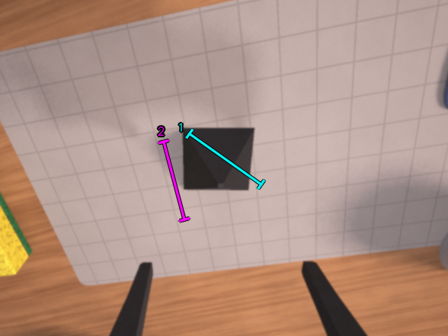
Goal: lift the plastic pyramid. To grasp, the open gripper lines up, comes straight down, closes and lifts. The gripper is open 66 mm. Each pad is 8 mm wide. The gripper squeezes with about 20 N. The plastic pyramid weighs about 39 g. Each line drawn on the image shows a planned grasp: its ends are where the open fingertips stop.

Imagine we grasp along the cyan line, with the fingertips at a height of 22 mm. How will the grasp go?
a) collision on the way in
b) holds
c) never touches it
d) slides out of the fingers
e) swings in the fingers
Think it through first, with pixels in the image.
Open fingertips: [189, 133] and [261, 184]
Way in: clear.
The fingers overlap it by 12 mm from their tips.
They meet a corner or a slope.
That's too steep for friction to hold.
Answer: d
